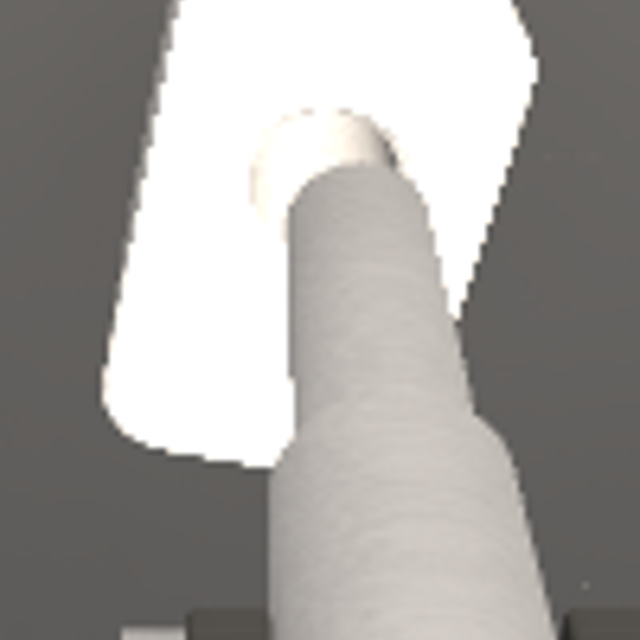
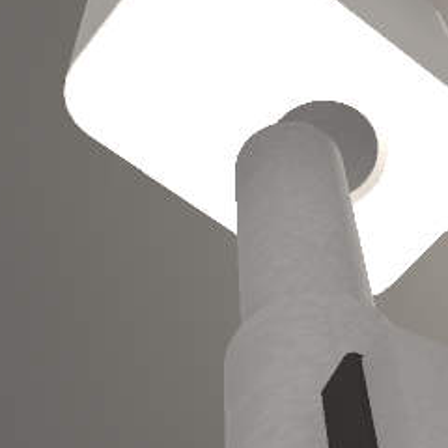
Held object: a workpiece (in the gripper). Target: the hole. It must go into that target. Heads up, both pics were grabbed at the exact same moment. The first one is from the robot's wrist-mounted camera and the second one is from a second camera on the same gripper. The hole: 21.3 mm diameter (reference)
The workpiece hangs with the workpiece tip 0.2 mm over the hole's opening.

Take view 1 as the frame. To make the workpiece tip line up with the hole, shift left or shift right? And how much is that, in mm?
4 mm left
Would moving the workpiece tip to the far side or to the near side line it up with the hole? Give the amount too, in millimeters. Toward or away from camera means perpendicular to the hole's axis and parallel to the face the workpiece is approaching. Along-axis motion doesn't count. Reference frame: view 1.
5 mm to the near side
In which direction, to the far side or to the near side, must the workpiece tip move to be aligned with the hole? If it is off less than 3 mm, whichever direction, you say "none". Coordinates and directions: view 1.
Near side
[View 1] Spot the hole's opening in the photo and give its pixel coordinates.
(325, 189)
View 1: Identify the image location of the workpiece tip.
(357, 222)
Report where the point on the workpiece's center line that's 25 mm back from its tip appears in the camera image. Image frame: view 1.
(368, 312)
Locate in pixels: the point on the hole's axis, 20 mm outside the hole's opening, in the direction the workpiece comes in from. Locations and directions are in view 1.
(331, 258)
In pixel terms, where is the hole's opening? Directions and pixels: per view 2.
(322, 155)
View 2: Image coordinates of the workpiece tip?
(288, 165)
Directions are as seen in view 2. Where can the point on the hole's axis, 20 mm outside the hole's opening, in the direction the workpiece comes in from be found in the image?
(332, 207)
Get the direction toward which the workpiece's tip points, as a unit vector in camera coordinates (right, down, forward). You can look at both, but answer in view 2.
[0.00, -0.50, 0.87]
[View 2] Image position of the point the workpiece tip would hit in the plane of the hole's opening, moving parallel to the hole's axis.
(287, 165)
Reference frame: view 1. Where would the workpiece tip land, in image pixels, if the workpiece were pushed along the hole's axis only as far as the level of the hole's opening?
(357, 221)
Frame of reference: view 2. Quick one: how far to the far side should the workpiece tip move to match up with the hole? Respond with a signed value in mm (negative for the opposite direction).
-1
